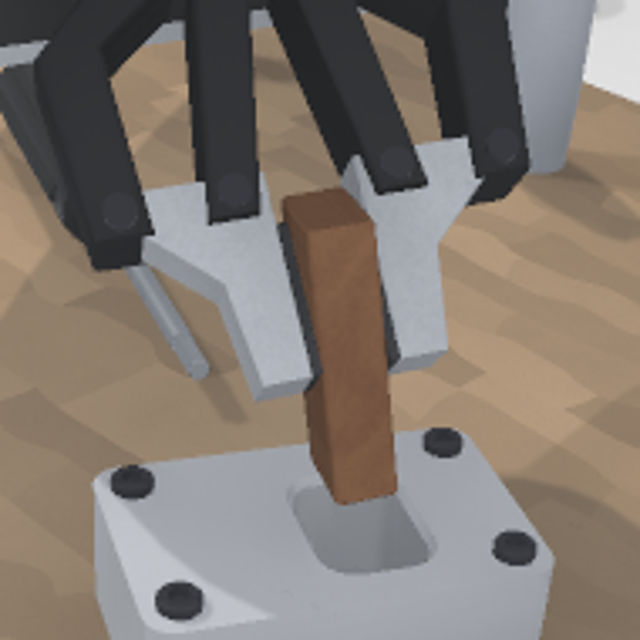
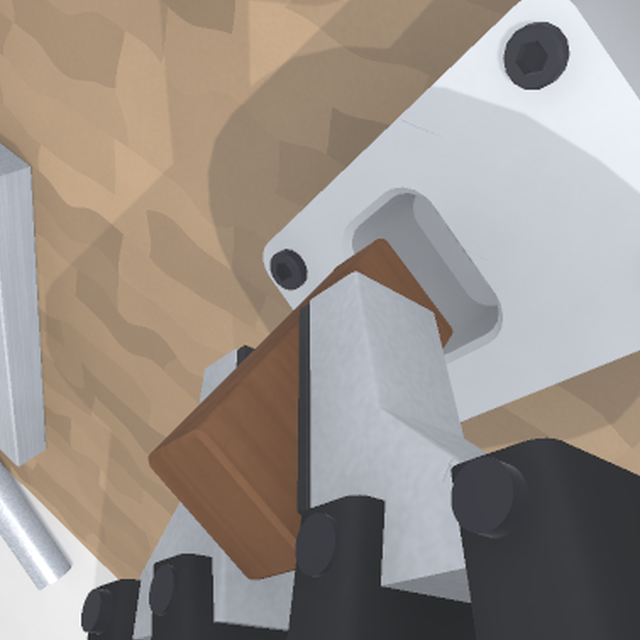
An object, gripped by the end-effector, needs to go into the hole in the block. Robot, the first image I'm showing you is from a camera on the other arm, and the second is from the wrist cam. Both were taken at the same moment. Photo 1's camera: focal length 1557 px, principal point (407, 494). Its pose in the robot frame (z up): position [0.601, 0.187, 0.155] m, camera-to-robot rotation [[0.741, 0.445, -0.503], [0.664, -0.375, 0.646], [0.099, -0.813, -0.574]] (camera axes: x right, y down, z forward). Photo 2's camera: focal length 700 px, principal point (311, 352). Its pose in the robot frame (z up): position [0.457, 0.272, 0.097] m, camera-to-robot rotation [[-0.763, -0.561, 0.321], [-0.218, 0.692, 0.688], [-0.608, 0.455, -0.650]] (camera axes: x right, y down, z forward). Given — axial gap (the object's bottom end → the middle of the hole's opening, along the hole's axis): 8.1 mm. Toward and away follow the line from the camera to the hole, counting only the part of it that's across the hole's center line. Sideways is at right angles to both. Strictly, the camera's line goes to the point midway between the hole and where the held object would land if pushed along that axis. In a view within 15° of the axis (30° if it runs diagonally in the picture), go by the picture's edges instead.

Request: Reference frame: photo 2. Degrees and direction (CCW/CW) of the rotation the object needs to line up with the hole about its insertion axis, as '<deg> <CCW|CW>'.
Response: 3 CCW
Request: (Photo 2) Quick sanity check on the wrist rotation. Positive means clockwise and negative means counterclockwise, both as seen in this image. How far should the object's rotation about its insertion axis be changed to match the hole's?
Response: -3°
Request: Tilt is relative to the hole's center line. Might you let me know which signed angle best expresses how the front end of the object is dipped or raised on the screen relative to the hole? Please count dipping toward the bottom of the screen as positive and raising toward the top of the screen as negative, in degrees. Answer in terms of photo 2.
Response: -8°
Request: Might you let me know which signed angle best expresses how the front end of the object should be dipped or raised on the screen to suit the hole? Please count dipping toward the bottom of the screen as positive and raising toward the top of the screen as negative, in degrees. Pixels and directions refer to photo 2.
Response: +8°
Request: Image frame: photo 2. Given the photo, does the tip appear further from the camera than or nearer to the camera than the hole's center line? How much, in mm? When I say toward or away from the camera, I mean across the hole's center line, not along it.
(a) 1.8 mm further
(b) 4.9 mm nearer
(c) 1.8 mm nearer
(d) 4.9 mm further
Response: c
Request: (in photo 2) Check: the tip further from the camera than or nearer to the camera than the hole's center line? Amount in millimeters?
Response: nearer, 1.8 mm
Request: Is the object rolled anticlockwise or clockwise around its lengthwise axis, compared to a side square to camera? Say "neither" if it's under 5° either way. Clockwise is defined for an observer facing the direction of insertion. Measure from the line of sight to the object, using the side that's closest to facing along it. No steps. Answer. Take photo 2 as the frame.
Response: clockwise
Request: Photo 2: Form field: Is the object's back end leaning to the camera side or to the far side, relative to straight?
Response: The back end leans 7° to the camera side.
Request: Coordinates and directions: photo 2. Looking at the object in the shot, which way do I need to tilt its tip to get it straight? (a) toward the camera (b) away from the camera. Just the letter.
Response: a
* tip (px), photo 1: (353, 476)
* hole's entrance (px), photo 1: (360, 519)
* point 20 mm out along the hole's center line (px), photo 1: (372, 404)
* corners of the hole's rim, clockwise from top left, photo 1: (285, 484), (385, 470), (439, 557), (333, 574)
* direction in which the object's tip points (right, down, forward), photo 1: [0.07, 0.86, 0.51]
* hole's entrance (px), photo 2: (417, 281)
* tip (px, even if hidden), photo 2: (394, 299)
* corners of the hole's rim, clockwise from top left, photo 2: (337, 242), (409, 182), (508, 324), (425, 366)
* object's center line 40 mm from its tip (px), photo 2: (227, 510)
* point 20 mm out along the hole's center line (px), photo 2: (332, 346)
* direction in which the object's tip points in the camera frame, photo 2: [0.45, -0.51, 0.73]
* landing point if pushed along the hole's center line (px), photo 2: (425, 275)
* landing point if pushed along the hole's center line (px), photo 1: (349, 521)
